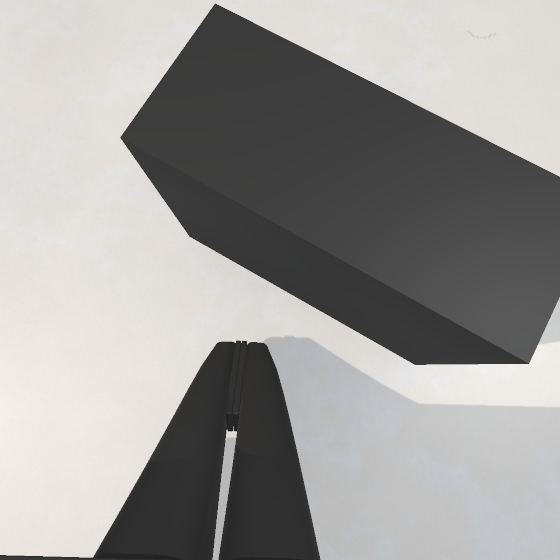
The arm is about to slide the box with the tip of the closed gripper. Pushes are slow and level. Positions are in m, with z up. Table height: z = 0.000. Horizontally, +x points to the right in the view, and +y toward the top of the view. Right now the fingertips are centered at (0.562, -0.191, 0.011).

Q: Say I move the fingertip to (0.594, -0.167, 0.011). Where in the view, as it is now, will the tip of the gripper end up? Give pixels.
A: (363, 262)

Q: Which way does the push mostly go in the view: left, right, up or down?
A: right

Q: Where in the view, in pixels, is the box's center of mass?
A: (336, 223)

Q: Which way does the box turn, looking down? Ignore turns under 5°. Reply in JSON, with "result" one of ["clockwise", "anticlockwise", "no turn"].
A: {"result": "anticlockwise"}
